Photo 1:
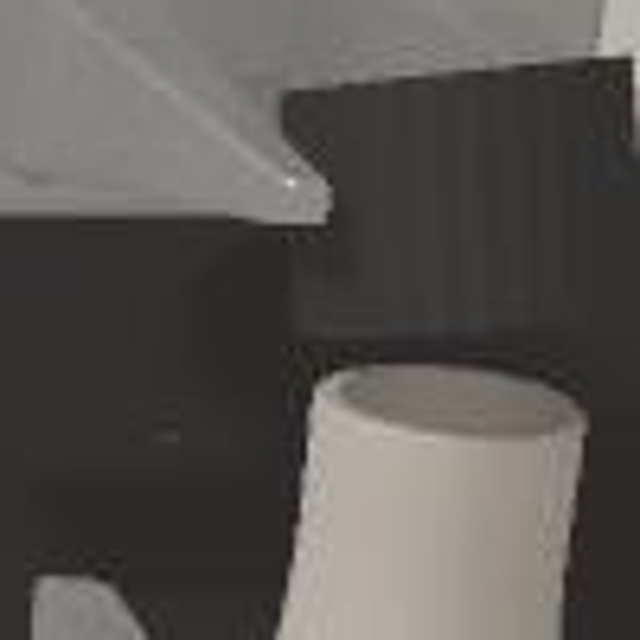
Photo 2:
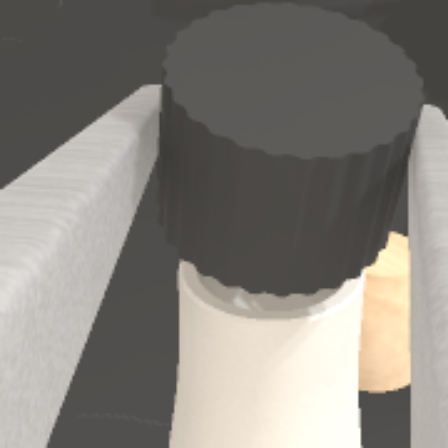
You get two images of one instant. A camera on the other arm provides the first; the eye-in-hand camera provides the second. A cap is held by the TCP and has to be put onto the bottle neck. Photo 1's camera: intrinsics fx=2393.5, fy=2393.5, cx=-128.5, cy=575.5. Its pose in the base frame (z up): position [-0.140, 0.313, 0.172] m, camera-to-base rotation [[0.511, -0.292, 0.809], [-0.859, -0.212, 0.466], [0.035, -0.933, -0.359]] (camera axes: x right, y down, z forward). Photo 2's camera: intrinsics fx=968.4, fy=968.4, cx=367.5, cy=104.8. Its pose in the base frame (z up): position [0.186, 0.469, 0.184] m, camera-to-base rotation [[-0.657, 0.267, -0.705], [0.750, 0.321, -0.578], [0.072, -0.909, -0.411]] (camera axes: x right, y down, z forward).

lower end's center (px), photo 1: (466, 318)
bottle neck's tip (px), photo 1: (449, 400)
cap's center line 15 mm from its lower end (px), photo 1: (458, 170)
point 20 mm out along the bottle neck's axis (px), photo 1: (473, 211)
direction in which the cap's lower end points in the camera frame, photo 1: [0.10, 0.98, 0.17]
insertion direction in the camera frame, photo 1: [-0.04, 0.93, 0.36]
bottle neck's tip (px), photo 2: (272, 265)
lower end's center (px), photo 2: (275, 206)
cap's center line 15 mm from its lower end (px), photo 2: (287, 128)
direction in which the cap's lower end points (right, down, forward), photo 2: [-0.17, 0.79, 0.60]
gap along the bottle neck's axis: 0.0093 m
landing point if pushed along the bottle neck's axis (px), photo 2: (273, 259)
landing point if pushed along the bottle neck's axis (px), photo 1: (455, 404)
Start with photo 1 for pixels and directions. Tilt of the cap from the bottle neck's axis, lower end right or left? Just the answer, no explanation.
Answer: right
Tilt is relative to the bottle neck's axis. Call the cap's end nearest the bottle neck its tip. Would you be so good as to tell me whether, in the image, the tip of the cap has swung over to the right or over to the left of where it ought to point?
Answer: It has swung 10° over to the right.
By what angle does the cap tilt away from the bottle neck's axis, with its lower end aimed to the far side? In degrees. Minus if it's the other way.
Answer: -9
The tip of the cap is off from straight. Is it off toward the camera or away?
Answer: toward
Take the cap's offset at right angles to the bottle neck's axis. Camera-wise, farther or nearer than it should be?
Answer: Nearer
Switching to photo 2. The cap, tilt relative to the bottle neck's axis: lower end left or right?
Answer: left
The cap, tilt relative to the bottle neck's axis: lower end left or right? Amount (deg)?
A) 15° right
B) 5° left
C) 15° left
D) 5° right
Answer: B
